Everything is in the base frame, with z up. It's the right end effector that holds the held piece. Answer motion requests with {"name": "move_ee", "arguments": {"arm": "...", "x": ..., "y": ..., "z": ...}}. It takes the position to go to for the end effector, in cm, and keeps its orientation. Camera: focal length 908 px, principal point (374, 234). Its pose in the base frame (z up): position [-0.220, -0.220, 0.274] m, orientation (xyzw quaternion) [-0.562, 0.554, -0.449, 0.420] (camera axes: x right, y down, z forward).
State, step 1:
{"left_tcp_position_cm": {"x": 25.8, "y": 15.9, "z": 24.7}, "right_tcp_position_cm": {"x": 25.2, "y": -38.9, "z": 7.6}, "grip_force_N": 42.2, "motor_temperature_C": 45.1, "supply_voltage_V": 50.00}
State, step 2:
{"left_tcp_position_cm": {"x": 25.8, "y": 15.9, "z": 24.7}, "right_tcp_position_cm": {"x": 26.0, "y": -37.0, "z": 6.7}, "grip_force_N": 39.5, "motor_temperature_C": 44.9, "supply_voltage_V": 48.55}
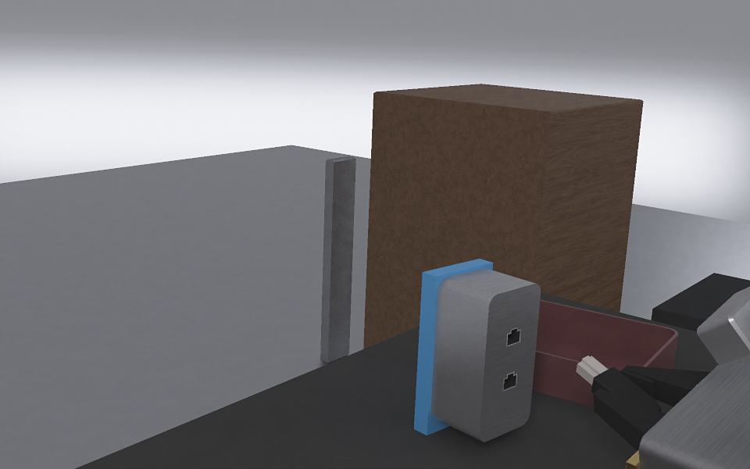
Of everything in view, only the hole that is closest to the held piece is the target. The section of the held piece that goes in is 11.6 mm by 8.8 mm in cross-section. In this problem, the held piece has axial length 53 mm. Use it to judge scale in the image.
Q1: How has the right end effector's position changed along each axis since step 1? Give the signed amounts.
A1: {"x": 0.8, "y": 1.9, "z": -0.9}
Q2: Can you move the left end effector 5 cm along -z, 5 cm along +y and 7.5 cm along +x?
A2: {"name": "move_ee", "arguments": {"arm": "left", "x": 33.3, "y": 20.9, "z": 19.7}}
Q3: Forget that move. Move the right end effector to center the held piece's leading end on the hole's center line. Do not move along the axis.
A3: {"name": "move_ee", "arguments": {"arm": "right", "x": 25.9, "y": -36.9, "z": 6.8}}
